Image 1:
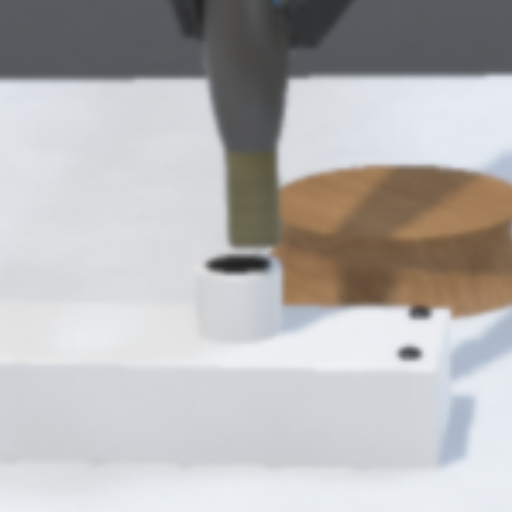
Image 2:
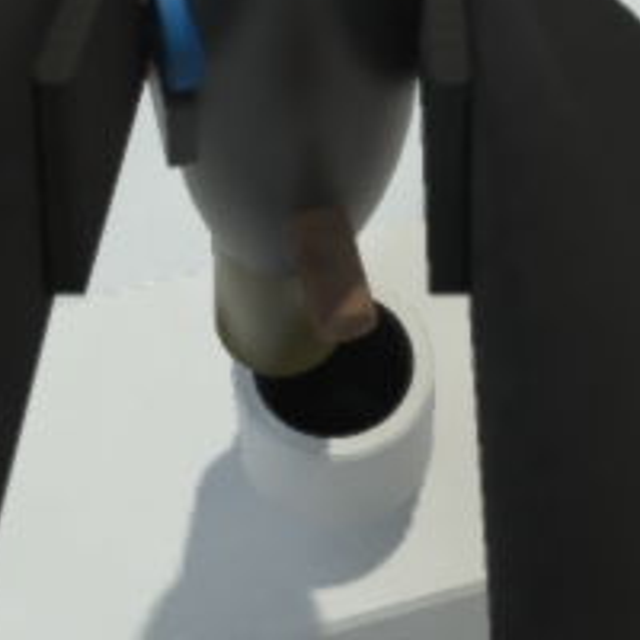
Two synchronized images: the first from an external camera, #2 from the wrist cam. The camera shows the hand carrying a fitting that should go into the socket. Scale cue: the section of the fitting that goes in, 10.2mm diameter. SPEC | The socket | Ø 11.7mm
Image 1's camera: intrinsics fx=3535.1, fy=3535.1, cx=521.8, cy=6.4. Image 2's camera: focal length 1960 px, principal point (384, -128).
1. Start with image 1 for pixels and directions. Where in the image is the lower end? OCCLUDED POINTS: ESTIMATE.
(254, 244)

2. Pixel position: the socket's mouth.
(238, 264)

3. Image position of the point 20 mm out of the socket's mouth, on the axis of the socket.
(236, 163)

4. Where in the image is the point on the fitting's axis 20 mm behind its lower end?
(250, 140)

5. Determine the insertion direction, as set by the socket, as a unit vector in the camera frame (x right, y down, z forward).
[0.00, 0.97, 0.24]

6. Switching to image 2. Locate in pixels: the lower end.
(279, 315)

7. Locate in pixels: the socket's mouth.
(333, 362)

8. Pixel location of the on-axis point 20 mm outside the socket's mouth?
(328, 232)

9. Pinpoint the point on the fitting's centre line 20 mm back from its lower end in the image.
(284, 200)

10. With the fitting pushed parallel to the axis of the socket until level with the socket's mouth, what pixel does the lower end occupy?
(282, 344)

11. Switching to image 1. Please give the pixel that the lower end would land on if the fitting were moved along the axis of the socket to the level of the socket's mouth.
(255, 268)

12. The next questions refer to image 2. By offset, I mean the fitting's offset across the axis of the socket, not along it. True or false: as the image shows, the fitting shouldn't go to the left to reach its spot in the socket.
True

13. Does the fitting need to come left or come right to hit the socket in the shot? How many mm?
Right, 4 mm

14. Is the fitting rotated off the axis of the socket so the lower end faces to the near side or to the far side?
far side

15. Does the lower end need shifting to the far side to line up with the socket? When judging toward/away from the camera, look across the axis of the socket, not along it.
no

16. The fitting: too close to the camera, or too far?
Too far

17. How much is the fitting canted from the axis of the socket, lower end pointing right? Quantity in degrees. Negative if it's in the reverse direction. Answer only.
-3

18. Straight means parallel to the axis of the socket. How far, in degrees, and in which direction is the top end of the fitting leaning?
3° to the right

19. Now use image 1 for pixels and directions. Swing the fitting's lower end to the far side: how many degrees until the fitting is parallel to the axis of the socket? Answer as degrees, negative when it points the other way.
6

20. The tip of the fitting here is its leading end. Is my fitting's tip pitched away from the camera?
No.
